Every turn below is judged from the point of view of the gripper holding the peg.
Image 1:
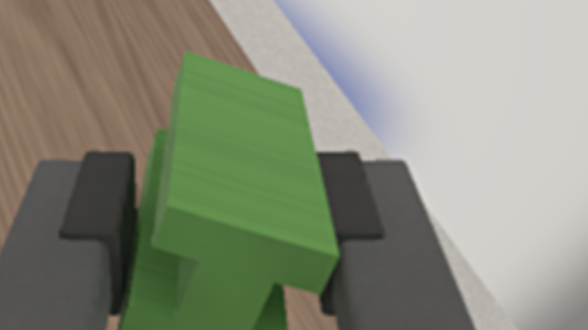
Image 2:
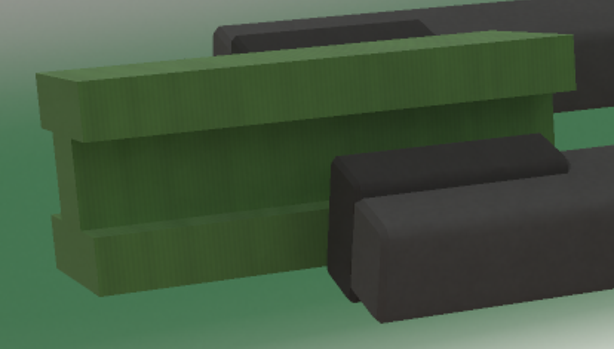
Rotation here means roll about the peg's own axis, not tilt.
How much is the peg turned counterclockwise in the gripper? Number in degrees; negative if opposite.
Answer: -20

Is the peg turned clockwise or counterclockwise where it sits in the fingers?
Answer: clockwise
